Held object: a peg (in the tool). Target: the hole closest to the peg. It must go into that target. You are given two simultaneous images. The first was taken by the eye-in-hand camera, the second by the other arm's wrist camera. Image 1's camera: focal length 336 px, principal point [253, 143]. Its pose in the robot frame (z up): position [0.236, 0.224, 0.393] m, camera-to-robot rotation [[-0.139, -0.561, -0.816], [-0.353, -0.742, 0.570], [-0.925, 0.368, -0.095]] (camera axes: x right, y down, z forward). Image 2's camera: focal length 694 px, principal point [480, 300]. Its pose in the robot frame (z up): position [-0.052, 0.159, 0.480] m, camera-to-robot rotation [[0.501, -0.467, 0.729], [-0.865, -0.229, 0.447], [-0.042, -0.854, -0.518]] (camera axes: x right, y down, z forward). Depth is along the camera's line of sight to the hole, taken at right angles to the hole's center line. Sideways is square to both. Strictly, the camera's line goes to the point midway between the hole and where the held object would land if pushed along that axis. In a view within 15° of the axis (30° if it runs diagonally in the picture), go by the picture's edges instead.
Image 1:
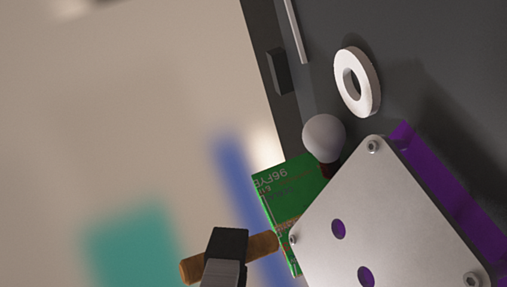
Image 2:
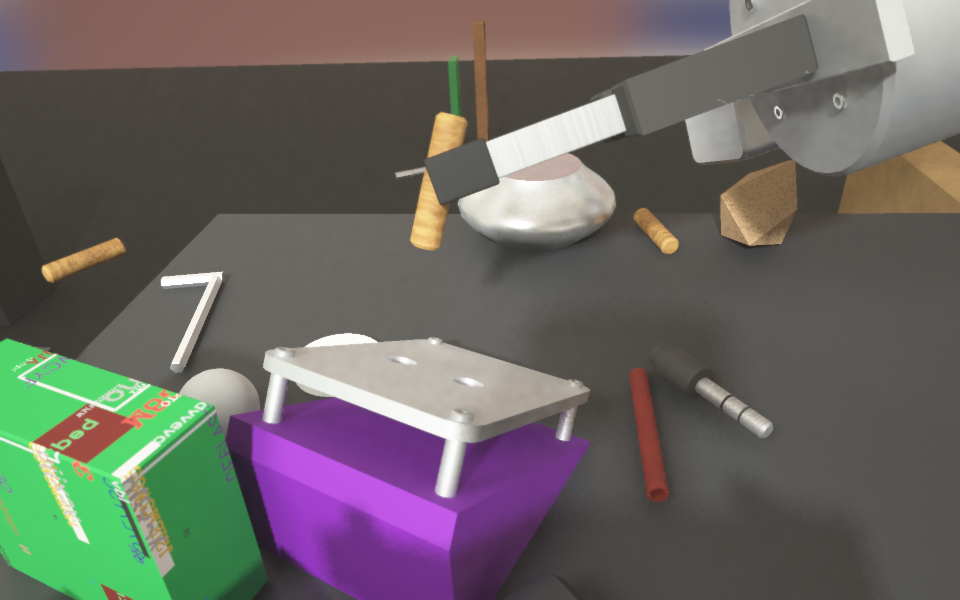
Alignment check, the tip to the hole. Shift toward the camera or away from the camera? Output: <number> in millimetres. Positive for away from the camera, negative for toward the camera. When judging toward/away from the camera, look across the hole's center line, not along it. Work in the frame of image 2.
-2
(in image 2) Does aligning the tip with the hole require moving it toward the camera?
Yes
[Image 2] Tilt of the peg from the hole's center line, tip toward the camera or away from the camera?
Away
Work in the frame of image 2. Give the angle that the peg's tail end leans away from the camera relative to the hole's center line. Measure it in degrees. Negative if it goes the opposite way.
-8
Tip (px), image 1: [274, 239]
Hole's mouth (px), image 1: [338, 228]
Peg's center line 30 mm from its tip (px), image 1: [206, 264]
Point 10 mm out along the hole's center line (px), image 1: [321, 232]
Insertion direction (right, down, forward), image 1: [0.87, -0.04, 0.48]
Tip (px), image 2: [424, 247]
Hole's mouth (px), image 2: [401, 360]
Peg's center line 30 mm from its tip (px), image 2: [445, 147]
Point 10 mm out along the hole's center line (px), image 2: [407, 328]
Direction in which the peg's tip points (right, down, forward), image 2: [-0.23, 0.95, 0.23]
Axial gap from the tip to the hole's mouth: 35 mm
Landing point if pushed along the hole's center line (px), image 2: [401, 359]
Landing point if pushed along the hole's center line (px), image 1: [338, 226]
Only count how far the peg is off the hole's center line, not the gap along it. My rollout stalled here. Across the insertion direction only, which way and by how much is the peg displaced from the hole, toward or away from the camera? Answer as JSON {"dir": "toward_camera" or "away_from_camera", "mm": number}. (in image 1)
{"dir": "toward_camera", "mm": 1}
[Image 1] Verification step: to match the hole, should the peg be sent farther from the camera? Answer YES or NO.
YES
